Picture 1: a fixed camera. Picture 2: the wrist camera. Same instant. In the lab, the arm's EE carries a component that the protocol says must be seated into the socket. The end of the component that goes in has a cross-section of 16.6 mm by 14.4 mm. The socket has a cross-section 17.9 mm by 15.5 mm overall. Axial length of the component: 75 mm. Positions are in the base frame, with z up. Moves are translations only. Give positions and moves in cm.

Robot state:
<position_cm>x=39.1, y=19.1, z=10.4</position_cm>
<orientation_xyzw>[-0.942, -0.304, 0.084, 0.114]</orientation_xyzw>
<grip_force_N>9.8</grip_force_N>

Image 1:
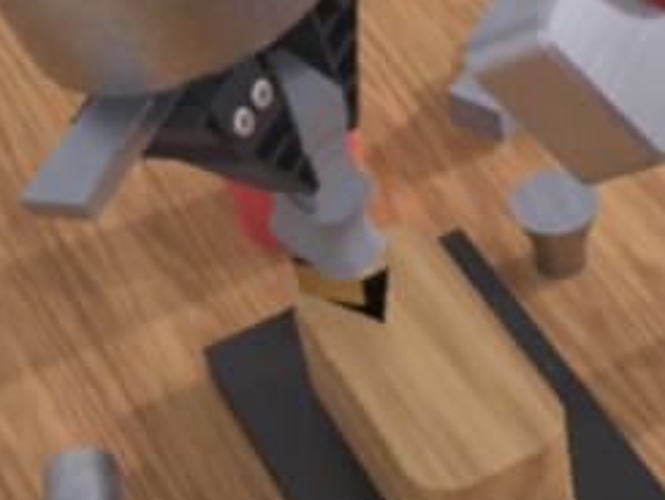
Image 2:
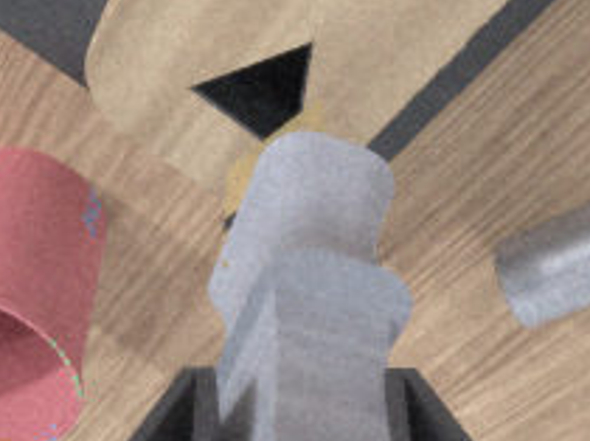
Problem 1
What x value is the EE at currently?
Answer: 39.1 cm
